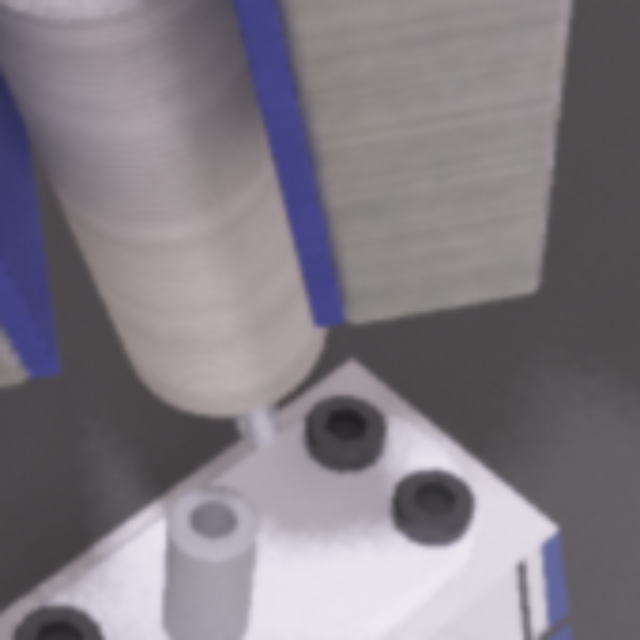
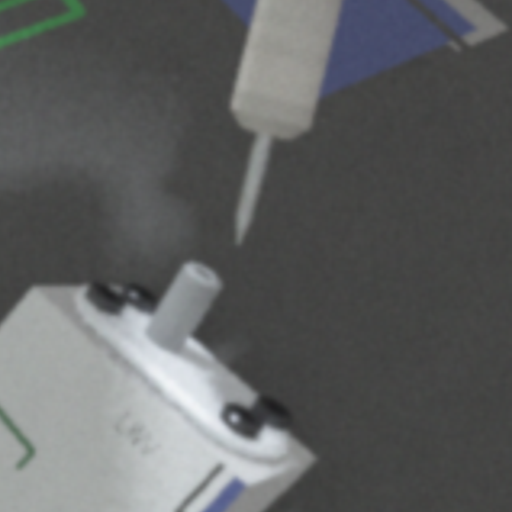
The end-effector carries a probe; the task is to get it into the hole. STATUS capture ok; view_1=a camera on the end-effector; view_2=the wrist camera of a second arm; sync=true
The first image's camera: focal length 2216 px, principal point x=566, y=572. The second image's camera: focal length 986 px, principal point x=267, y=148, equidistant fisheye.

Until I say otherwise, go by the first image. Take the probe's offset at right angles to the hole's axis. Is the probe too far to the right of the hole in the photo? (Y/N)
Y
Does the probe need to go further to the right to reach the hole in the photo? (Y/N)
N
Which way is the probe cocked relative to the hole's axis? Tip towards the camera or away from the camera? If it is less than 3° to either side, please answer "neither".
Away
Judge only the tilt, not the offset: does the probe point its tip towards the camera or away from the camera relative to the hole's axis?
Away
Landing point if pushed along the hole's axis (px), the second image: x=212, y=284
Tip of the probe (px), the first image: x=267, y=446
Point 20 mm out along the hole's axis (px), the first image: x=229, y=301
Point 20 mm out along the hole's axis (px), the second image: x=283, y=146
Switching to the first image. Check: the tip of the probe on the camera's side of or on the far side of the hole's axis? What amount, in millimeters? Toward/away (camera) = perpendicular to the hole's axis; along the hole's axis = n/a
0.9 mm to the far side
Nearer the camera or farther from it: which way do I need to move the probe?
Nearer the camera.
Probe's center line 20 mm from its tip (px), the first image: x=216, y=295
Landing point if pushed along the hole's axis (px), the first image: x=260, y=509
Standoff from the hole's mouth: 6.4 mm
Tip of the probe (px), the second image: x=237, y=244
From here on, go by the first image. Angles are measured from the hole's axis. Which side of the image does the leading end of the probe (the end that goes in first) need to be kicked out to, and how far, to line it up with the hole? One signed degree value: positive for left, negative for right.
10°
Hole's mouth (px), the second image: x=204, y=273
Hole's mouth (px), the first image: x=213, y=518
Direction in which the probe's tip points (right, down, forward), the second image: [-0.25, 0.97, 0.05]
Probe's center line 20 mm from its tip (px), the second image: x=276, y=93
